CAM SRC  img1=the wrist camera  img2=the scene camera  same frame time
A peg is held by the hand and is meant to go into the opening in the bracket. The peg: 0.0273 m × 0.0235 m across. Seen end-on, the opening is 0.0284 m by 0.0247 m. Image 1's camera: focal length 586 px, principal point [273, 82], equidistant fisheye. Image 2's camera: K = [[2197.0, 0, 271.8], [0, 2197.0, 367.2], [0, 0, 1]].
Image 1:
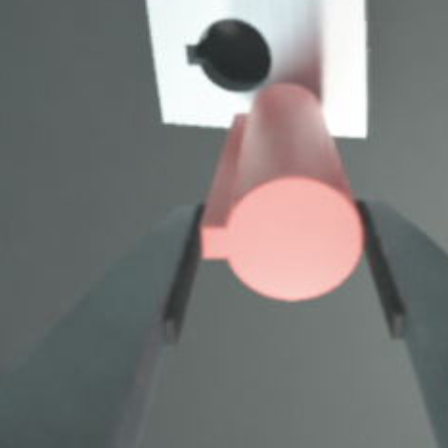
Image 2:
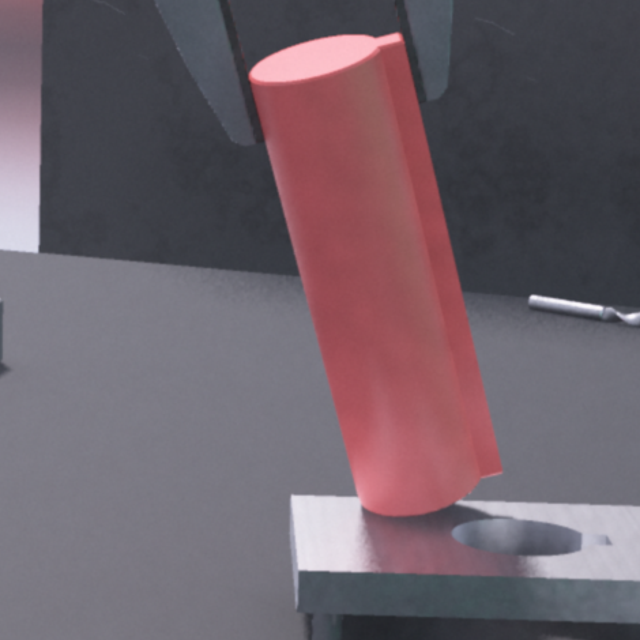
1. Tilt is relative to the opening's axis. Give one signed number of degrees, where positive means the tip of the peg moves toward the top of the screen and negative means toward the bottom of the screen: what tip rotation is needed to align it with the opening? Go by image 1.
12.8

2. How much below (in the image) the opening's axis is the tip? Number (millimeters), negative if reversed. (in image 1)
17.7

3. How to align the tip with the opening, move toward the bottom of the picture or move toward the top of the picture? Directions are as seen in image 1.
Up

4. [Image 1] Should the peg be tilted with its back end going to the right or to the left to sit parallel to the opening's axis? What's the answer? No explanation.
Left

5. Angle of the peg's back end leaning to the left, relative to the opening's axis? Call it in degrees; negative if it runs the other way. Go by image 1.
-15.4

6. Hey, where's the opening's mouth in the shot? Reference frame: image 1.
[233, 56]

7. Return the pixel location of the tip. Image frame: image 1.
[285, 120]

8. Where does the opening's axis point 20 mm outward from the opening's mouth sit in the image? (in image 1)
[209, 80]

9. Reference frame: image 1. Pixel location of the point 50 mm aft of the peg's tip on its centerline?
[289, 174]

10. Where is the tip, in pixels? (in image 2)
[420, 486]

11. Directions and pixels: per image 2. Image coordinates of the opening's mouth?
[520, 537]

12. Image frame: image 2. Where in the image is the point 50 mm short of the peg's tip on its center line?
[360, 242]

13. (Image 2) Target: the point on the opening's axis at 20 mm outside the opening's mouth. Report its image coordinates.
[527, 428]

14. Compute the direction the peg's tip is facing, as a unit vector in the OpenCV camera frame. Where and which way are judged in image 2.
[0.24, 0.89, 0.39]

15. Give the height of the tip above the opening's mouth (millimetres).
4.0 mm

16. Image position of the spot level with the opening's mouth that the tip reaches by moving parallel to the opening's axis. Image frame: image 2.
[419, 507]

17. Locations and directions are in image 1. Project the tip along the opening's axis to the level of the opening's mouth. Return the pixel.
[288, 115]
